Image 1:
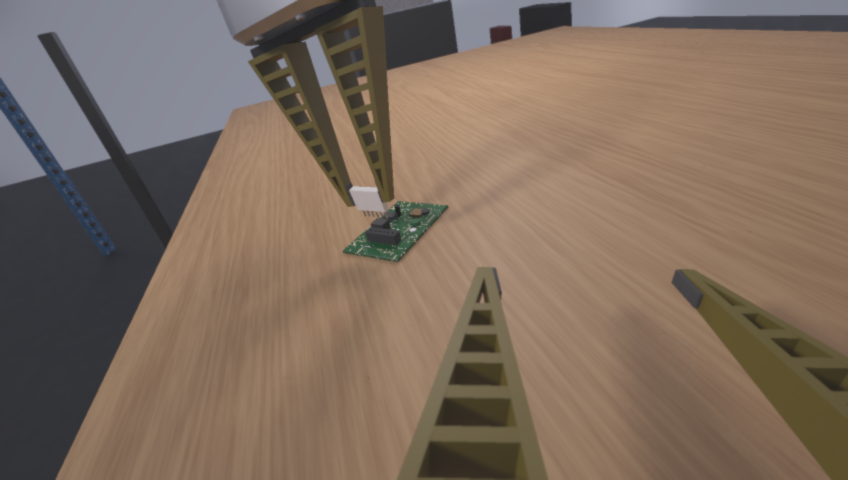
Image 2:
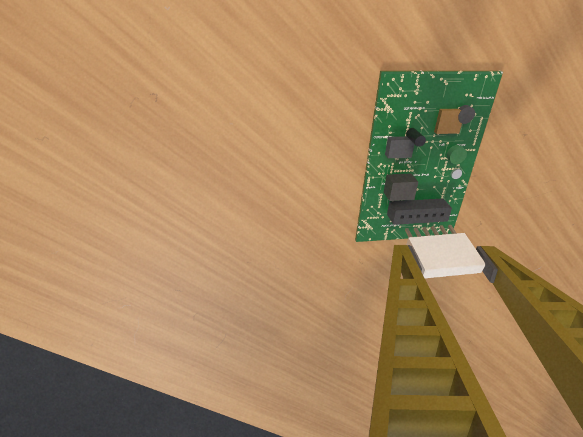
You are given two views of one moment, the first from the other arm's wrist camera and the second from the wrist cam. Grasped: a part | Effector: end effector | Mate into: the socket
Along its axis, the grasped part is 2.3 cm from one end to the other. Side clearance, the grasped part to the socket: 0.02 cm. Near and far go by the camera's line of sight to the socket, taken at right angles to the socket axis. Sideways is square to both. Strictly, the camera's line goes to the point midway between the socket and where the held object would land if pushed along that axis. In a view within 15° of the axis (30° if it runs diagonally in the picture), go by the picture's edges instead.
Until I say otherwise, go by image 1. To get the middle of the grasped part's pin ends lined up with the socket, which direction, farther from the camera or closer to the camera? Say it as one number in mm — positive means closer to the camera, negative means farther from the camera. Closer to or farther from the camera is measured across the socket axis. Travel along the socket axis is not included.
3

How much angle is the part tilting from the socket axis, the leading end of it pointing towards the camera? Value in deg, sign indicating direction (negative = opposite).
-6

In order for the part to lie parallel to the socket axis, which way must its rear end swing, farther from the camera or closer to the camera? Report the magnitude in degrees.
6° farther

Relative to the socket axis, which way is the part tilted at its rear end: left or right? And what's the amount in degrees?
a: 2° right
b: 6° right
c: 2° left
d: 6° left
d

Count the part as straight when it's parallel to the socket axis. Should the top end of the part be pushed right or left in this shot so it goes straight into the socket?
Right.
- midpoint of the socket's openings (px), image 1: (381, 231)
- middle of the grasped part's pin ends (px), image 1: (376, 216)
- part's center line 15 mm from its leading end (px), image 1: (368, 198)
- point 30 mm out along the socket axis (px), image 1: (370, 191)
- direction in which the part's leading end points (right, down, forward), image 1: [0.25, 0.76, 0.60]
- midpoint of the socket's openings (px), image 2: (422, 216)
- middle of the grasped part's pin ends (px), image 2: (428, 227)
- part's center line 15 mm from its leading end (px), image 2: (444, 255)
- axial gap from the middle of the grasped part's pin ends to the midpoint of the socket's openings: 10 mm
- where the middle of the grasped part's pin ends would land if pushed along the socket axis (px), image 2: (417, 213)
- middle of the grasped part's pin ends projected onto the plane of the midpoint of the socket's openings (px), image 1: (379, 229)
